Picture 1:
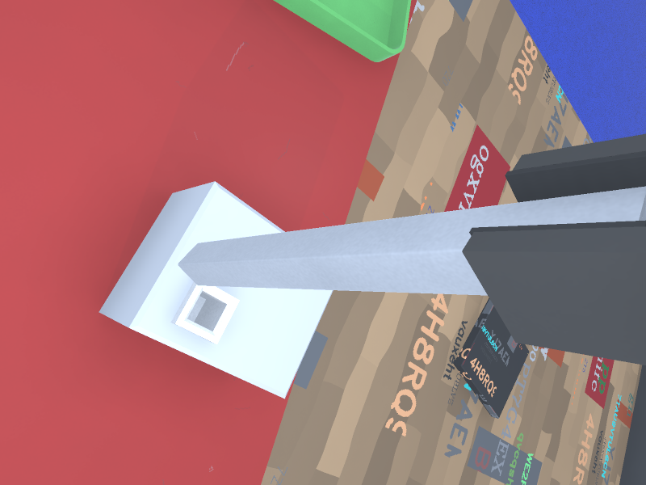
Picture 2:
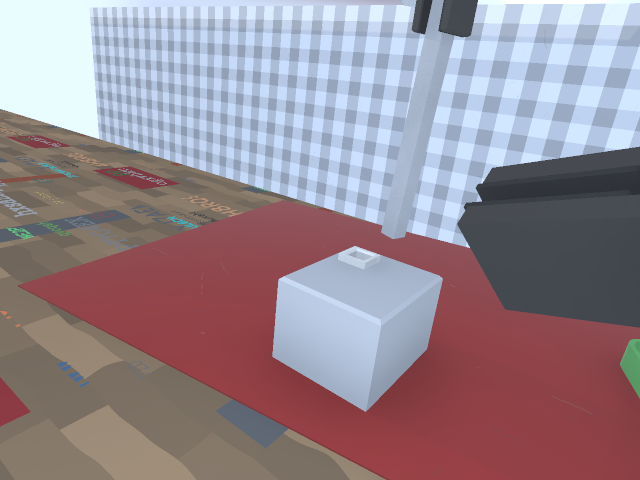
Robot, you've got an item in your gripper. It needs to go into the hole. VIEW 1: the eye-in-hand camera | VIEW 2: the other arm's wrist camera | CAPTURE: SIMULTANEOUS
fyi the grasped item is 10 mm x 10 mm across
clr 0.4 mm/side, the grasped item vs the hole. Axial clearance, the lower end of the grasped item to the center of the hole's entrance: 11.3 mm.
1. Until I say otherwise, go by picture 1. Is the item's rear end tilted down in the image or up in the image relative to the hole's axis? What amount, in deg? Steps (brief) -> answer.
Tip at [198, 264]
50 mm back along its center line: [293, 259]
If it were straight, that would be at [282, 270]
The difference has a component of 12.8 px up in the image
At about 4.31 px/mm, that's 12.8 / 4.31 = 3.0 mm
Its rear end leans asin(3.0 / 50) = 3° that way, so its tip points down in the image
Answer: up, 3°
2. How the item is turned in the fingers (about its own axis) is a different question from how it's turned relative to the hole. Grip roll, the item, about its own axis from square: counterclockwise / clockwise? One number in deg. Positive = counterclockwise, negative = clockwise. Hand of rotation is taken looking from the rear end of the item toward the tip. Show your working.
Across its tip, its midline runs from [188, 253] to [209, 275]
Square in the fingers, that would run from [188, 253] to [209, 275]
So it's rolled about 0°
Answer: 0
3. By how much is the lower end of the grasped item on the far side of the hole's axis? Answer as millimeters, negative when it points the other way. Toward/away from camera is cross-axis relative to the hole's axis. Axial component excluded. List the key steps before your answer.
Picture 1: tip at [198, 264], hole at [208, 311]
Picture 2: tip at [392, 234], hole at [360, 254]
Let g be the gap along the axis, d the offset away from picture 1's camera, and s the offset downward in picture 1
s ≈ -14.7 mm
In picture 1 it looks -7.5 mm out along the axis: 0.41 g + 0.91 d + 0.1 s = -7.5
In picture 2 it looks 13.7 mm out along the axis: 0.93 g - 0.36 d + 0.07 s = 13.7
Solving: g = 11.3 mm, d = -11.7 mm
Answer: -11.7
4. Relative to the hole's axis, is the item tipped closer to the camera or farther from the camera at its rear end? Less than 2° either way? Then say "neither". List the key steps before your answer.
Tip at [198, 264]
50 mm back along its center line: [293, 259]
If it were straight, that would be at [282, 270]
The difference has a component of 8.4 px farther from the camera
At about 3.65 px/mm, that's 8.4 / 3.65 = 2.3 mm
Its rear end leans asin(2.3 / 50) = 3° that way, so its tip points closer to the camera
Answer: farther
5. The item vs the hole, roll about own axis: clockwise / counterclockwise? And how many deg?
clockwise, 15°
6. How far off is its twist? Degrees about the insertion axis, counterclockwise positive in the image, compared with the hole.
-15
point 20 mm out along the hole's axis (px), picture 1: [234, 318]
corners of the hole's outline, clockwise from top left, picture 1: [203, 290], [228, 304], [214, 332], [188, 319]
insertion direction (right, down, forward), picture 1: [-0.62, 0.00, 0.79]
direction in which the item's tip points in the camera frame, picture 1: [-0.66, 0.05, 0.75]
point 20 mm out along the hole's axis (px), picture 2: [365, 220]
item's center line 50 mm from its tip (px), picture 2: [413, 146]
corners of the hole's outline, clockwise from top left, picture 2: [346, 253], [357, 249], [373, 254], [363, 259]
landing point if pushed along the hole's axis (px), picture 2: [389, 253]
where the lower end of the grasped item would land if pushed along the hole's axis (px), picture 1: [185, 263]
